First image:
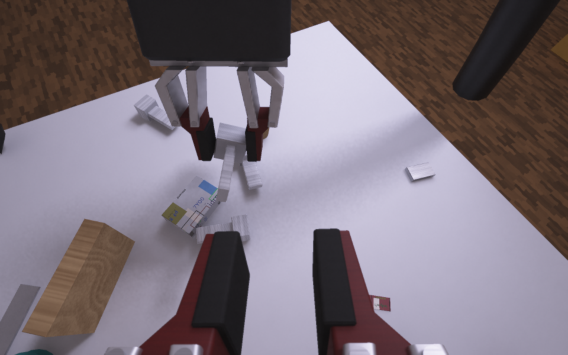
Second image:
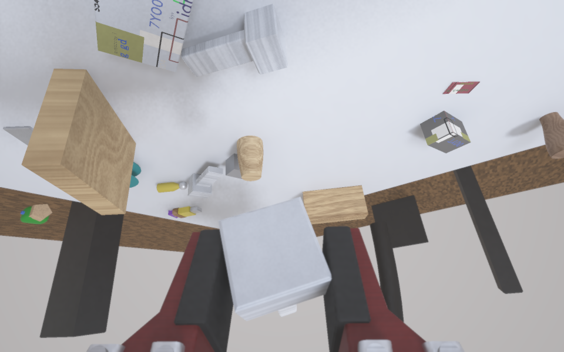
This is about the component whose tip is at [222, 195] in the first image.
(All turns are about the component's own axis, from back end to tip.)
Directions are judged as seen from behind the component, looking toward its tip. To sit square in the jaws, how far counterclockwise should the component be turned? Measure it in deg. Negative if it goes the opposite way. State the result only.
-16
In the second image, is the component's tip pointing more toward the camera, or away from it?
away
